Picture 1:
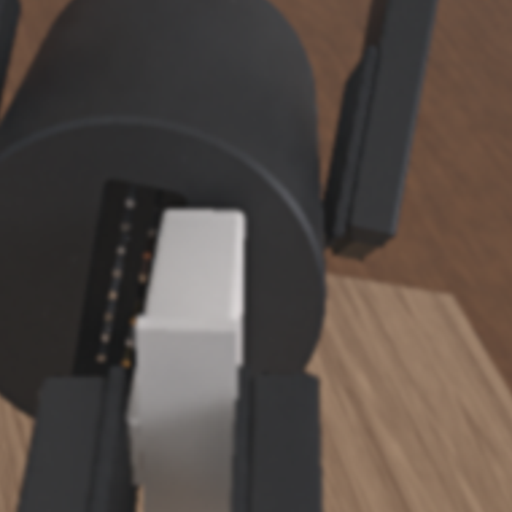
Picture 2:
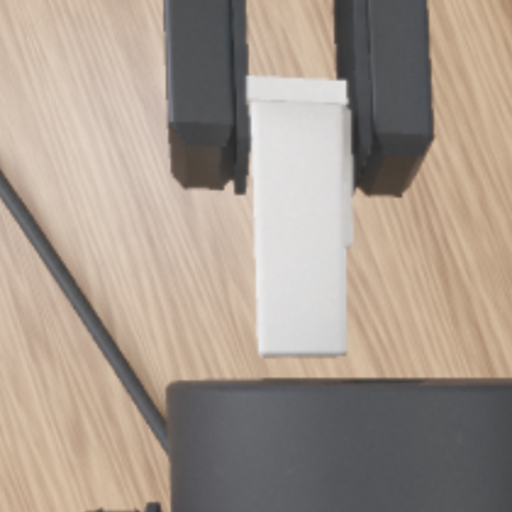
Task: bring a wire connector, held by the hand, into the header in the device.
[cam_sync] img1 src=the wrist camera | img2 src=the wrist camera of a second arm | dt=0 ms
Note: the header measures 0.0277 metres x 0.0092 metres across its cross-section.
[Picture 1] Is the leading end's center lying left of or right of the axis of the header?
right
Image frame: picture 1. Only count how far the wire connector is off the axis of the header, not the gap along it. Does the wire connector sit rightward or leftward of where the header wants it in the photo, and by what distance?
Rightward, 9.1 mm
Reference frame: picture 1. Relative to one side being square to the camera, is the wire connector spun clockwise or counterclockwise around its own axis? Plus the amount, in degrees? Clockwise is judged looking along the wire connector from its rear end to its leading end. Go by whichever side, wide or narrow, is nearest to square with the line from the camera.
counterclockwise, 6°
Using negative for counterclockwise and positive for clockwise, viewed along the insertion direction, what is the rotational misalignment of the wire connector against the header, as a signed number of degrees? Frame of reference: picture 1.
-11°
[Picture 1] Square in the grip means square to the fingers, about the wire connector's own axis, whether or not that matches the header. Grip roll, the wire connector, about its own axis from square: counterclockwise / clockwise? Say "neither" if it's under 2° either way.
clockwise
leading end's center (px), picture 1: (204, 317)
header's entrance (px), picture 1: (126, 293)
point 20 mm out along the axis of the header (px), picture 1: (103, 395)
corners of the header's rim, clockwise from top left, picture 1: (104, 176), (189, 194), (145, 397), (69, 383)
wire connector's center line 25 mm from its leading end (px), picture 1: (188, 455)
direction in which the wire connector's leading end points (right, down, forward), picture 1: [0.01, -0.55, 0.84]
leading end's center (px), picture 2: (299, 356)
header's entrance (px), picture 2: (383, 380)
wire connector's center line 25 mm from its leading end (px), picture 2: (293, 115)
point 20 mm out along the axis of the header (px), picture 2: (381, 190)
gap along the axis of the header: 2.6 mm
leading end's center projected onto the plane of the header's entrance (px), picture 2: (299, 380)
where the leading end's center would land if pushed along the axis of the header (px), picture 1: (205, 305)
